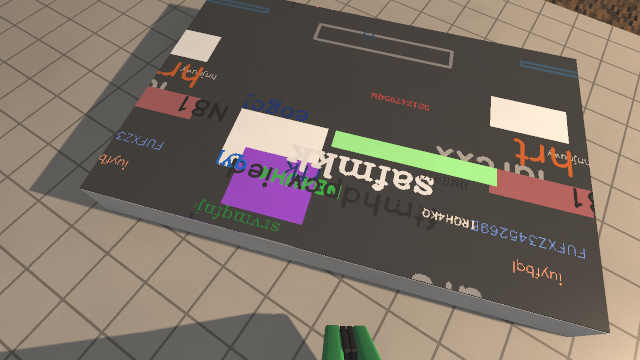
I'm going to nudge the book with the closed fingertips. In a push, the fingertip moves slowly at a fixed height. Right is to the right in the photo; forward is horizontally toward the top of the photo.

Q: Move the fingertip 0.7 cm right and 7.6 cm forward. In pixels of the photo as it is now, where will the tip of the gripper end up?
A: (356, 153)

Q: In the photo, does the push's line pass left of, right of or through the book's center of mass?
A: Through it

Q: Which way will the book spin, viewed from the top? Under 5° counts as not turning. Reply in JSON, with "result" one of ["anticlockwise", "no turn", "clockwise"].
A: {"result": "no turn"}
